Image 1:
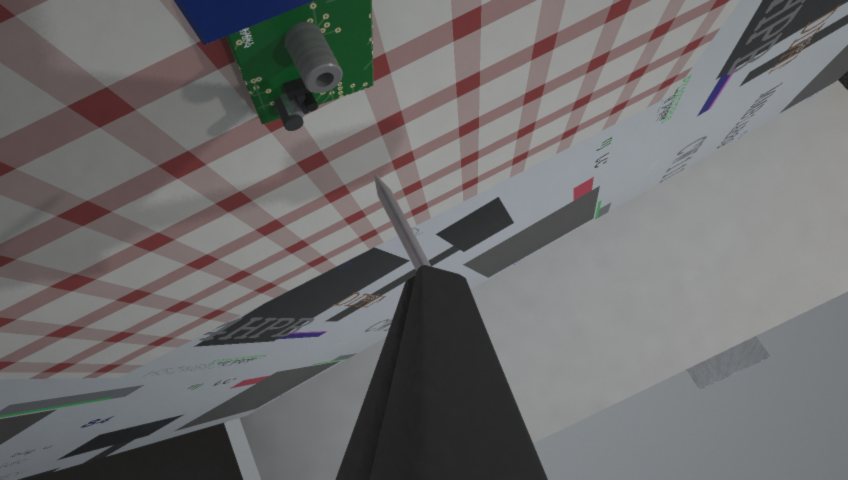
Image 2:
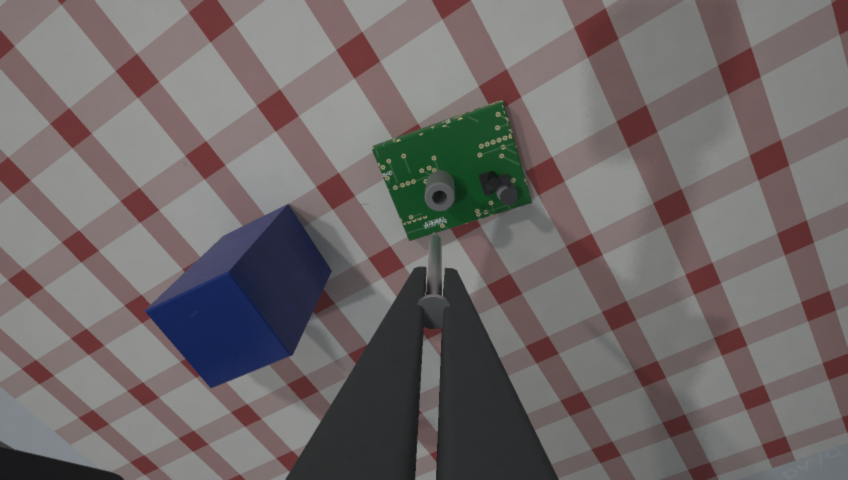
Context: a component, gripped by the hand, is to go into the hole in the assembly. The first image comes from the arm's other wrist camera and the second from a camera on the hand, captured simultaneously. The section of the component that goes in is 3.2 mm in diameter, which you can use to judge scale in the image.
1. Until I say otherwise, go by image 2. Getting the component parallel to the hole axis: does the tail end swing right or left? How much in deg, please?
1° left
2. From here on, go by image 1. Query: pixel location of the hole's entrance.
x=324, y=80
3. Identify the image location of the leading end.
x=374, y=174
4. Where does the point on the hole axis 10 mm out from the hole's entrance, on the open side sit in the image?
x=341, y=112
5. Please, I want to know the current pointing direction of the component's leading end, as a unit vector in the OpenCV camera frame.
[-0.45, -0.85, 0.27]
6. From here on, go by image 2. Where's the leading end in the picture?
x=435, y=234
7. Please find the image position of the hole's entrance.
x=439, y=197
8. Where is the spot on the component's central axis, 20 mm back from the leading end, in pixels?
x=434, y=269
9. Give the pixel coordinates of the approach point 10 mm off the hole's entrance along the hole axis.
x=439, y=208
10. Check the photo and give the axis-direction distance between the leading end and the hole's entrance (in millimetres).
28
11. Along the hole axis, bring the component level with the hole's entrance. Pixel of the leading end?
x=437, y=197
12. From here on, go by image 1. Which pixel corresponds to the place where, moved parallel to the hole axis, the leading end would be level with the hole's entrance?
x=325, y=78
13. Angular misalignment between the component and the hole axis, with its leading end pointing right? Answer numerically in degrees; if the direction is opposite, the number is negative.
0
